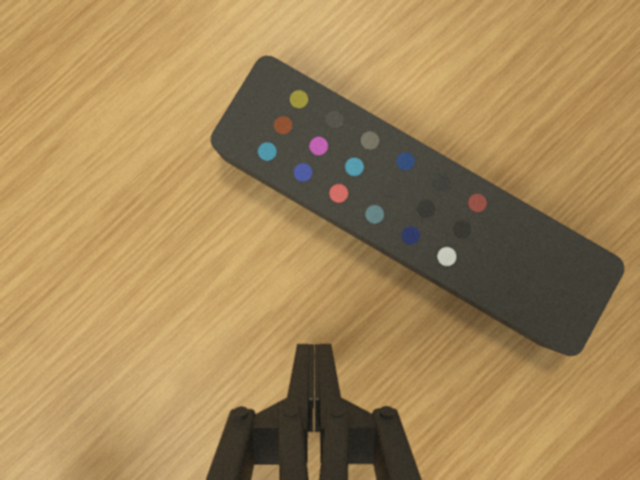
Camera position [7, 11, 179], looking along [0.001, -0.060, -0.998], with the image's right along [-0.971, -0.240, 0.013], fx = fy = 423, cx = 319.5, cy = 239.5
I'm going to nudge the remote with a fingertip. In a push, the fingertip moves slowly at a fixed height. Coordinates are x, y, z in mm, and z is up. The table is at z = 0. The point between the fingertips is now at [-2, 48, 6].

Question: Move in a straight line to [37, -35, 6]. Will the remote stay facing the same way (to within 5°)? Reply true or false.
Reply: false
